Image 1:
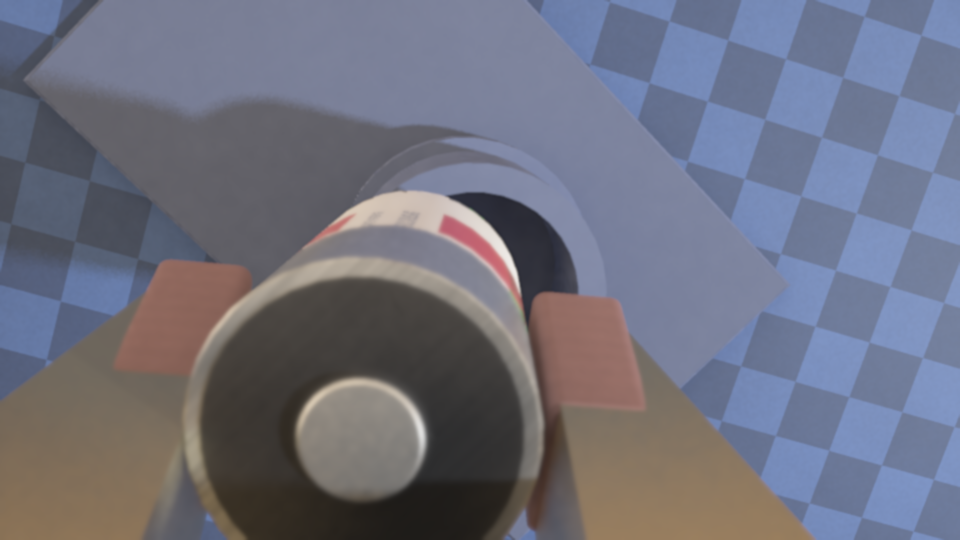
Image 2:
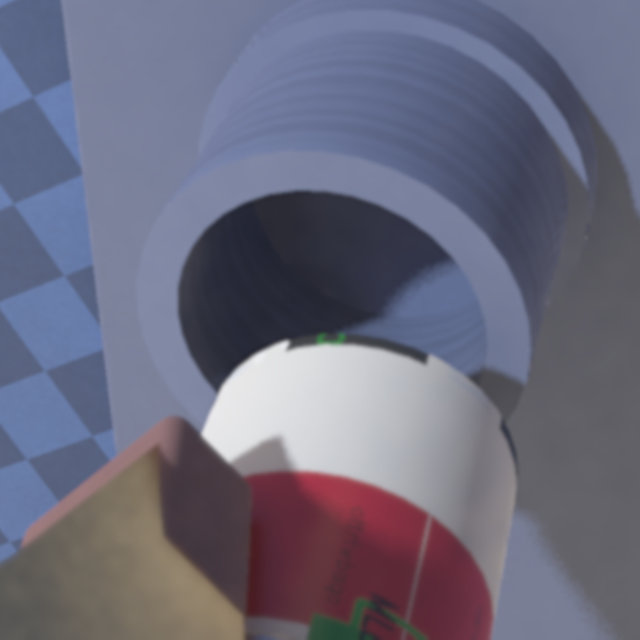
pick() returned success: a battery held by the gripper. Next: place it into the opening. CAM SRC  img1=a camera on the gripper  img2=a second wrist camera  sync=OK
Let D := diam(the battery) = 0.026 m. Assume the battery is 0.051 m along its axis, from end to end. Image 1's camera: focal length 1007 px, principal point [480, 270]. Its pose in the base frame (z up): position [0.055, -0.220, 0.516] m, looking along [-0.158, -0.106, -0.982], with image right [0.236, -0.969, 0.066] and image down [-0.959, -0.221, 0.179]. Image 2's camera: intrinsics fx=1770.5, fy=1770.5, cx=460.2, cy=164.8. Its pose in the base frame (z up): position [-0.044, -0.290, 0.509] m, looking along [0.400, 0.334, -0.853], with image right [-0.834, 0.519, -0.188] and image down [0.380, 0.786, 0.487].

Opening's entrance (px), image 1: [474, 296]
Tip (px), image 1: [411, 297]
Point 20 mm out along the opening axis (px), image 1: [485, 334]
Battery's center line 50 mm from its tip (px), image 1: [362, 436]
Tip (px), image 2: [363, 454]
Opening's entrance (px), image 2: [330, 328]
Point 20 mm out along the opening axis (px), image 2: [263, 478]
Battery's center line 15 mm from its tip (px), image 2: [325, 588]
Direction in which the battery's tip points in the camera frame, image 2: [0.14, -0.54, 0.83]
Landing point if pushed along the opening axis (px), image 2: [384, 398]
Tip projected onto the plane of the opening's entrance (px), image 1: [411, 285]
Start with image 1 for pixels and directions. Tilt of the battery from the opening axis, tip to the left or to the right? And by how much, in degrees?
Right, 4°
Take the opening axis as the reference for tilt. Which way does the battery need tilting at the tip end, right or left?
Left
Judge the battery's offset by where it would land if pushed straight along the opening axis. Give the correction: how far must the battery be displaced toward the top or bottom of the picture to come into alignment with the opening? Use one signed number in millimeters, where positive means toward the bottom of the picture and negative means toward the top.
+1.6 mm
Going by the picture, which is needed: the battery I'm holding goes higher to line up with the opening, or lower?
lower
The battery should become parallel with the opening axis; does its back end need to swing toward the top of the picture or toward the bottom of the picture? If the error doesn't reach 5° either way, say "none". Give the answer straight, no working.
none
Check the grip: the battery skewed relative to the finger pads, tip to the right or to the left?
Right
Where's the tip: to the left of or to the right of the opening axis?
Left
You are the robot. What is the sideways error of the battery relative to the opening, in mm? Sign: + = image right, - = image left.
-8.0 mm
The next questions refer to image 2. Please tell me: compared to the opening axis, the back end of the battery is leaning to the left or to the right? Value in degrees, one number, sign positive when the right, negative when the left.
4
